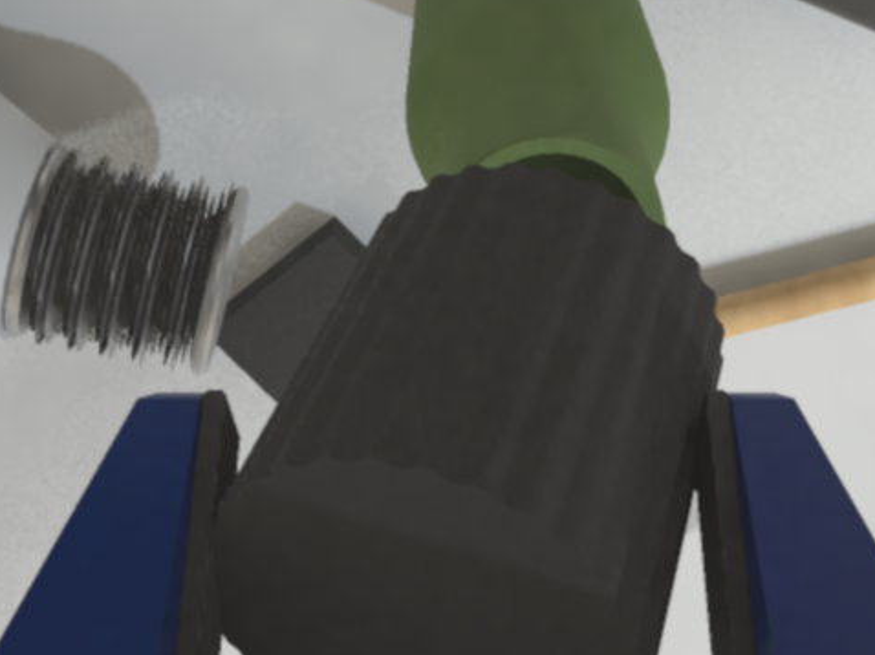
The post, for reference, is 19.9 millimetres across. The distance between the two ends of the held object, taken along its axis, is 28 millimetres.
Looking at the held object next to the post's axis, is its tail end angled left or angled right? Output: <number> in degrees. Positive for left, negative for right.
18

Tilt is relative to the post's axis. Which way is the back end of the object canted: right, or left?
It's canted left.

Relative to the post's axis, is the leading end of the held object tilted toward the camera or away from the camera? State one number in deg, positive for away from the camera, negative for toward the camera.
-10

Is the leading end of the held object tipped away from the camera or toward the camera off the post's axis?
Toward

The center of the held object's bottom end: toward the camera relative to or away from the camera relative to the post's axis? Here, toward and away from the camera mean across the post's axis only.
Toward
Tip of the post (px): (552, 239)
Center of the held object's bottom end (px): (539, 316)
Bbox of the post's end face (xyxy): [438, 134, 667, 340]
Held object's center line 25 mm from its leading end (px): (433, 589)
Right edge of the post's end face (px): (666, 228)
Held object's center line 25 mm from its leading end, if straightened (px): (559, 538)
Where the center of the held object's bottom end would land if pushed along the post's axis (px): (528, 197)
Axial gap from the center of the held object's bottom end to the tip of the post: 20 mm
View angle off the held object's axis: 43°
